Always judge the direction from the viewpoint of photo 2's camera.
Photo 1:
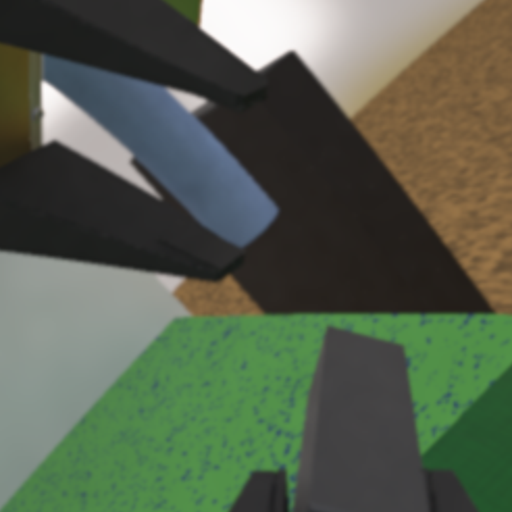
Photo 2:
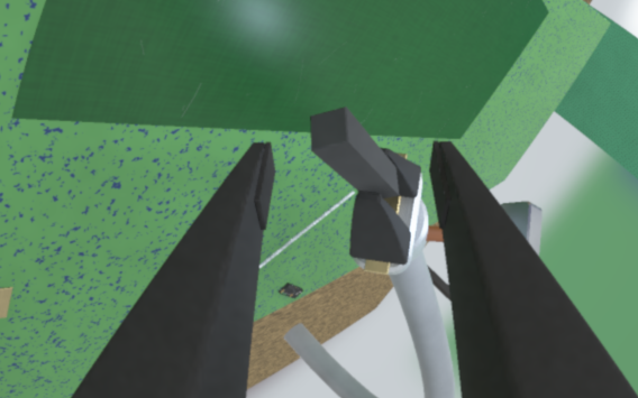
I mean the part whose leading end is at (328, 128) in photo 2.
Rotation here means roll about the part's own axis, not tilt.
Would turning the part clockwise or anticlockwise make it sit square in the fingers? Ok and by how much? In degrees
clockwise, 16°
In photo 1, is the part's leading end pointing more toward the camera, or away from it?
away
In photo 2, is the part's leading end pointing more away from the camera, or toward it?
toward
